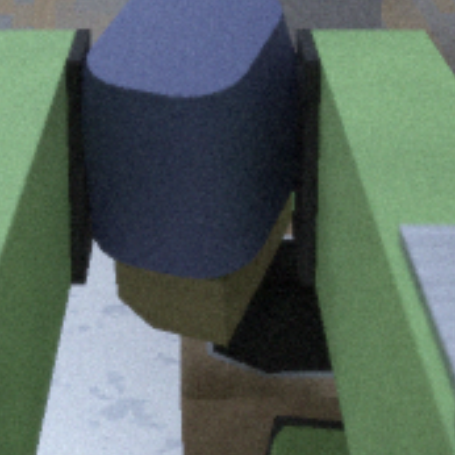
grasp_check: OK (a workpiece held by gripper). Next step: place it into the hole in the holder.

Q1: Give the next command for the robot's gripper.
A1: Turn the workpiece 22 degrees anticlockwise, as seen from its tail end. Move the workpiece 8.1 mm to the right and 2.4 mm away from the viewer. Then guide it straight in.
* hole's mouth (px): (274, 302)
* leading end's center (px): (202, 268)
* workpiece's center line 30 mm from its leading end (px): (186, 38)
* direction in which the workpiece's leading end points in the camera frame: [0.06, 0.82, 0.57]
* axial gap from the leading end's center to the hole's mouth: 7.4 mm
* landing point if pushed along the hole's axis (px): (203, 317)
